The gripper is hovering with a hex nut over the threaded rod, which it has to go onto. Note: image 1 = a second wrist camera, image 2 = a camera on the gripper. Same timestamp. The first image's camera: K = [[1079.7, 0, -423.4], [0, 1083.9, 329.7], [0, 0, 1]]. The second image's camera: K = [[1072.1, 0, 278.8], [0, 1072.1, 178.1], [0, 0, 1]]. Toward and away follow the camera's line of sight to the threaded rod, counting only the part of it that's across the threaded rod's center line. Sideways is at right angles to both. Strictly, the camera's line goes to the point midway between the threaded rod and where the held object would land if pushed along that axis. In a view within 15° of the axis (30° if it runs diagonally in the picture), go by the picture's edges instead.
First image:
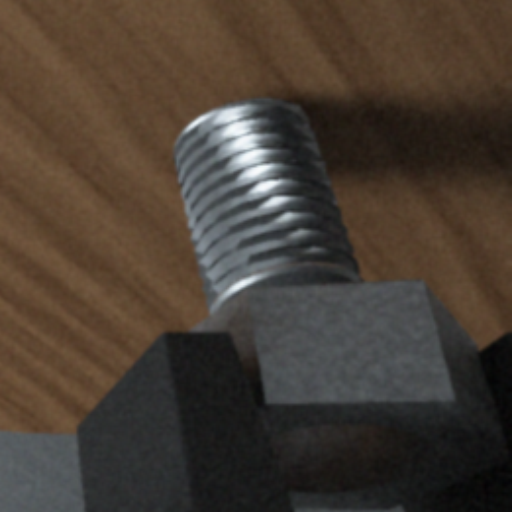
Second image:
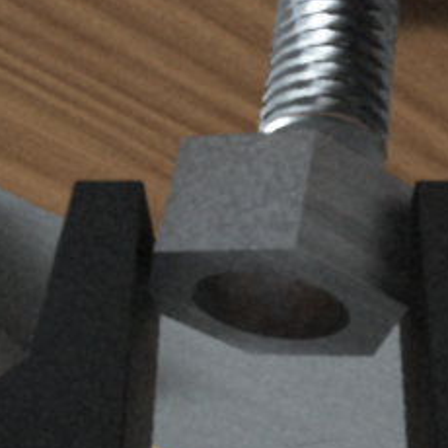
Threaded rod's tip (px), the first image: (286, 307)
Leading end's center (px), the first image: (308, 346)
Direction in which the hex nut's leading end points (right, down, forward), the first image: [0.16, -0.85, 0.49]
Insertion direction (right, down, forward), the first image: [0.12, -0.84, 0.54]
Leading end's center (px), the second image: (290, 194)
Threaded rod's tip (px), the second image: (320, 155)
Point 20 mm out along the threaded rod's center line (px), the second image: (296, 364)
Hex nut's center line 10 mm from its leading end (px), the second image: (270, 305)
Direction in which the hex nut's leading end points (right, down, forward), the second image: [0.16, -0.85, 0.49]
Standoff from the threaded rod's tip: 6.8 mm
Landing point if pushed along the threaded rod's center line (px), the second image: (299, 127)
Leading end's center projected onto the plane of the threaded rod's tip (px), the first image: (288, 278)
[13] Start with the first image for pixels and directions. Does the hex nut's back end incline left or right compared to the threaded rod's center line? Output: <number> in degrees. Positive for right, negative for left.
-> -4
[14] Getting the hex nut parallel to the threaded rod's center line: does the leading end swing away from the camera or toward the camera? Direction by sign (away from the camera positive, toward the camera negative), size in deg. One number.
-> +1
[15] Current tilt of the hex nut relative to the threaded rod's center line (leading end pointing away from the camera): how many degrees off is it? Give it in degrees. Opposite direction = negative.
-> -1
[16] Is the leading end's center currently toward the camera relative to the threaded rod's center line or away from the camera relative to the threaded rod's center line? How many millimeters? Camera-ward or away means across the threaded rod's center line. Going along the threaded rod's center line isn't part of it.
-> Toward, 4.4 mm
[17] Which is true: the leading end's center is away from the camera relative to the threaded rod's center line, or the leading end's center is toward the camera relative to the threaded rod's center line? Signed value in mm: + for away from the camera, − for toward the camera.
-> -4.4
